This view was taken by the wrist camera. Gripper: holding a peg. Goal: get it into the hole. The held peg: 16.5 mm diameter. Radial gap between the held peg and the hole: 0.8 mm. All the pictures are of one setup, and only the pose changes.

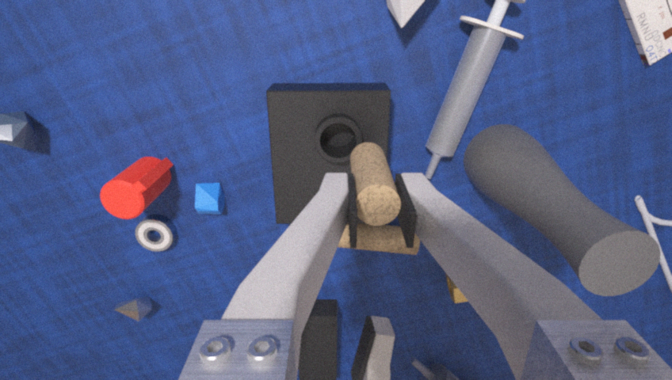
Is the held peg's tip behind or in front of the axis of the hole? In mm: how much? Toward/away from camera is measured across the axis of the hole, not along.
behind, 8 mm
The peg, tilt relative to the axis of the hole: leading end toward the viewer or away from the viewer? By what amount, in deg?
0.0°
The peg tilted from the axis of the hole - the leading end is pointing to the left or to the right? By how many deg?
0.0°
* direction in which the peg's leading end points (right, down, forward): [0.00, -0.41, 0.91]
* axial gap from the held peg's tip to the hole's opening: 10 mm

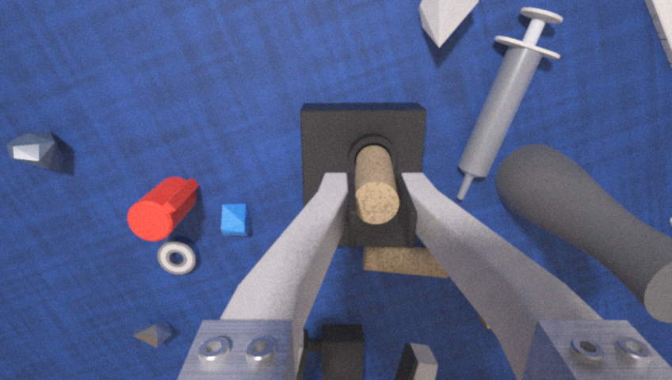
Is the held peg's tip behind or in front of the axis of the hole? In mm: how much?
0 mm
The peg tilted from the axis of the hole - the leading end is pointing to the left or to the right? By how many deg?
right, 4.0°
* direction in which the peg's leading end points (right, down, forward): [0.07, -0.36, 0.93]
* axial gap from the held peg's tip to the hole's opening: 2 mm

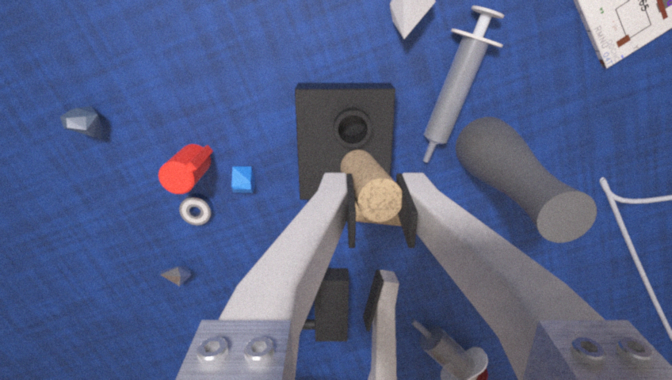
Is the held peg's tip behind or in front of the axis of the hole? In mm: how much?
behind, 3 mm
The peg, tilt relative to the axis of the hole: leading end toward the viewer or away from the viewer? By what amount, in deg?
away, 5.5°
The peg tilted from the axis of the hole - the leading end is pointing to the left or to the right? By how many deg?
left, 7.4°
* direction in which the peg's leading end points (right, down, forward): [-0.11, -0.30, 0.95]
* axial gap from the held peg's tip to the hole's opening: 57 mm

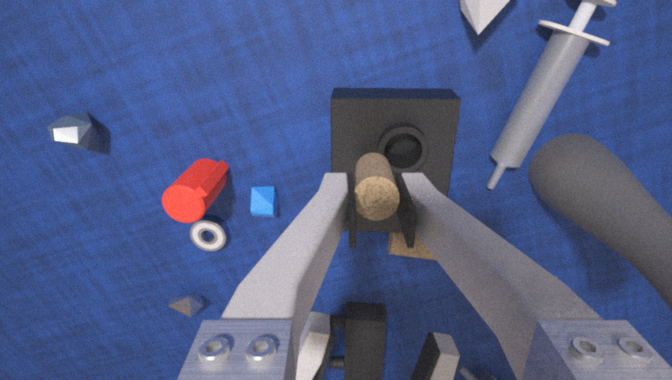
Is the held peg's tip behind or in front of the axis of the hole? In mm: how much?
behind, 6 mm
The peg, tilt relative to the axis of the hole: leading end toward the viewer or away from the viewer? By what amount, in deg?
away, 11.3°
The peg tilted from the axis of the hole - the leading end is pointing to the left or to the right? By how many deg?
left, 1.9°
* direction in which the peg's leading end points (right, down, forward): [0.07, -0.26, 0.96]
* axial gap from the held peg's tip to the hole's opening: 3 mm

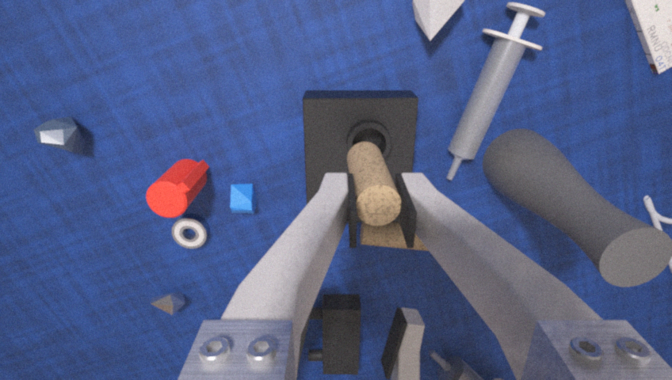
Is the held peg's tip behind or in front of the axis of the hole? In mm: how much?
in front, 2 mm
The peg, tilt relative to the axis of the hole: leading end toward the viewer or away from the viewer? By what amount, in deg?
toward, 1.0°
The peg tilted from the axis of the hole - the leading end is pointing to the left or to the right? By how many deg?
left, 2.0°
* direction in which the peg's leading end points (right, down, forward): [-0.04, -0.42, 0.91]
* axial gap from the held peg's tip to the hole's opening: 23 mm

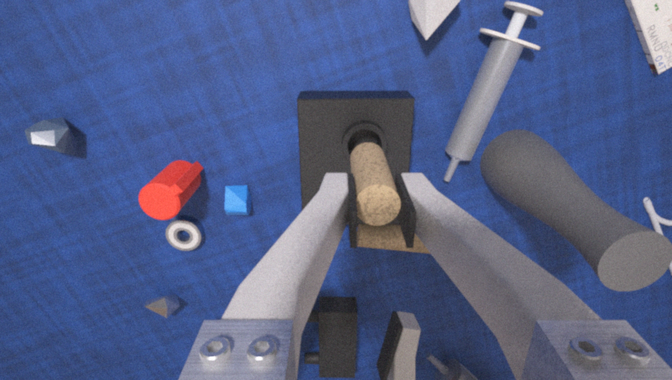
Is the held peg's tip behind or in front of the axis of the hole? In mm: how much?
0 mm
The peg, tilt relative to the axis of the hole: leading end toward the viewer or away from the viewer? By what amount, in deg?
0.0°
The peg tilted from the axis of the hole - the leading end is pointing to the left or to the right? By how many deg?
0.0°
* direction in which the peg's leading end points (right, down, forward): [0.00, -0.41, 0.91]
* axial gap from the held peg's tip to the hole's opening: 20 mm
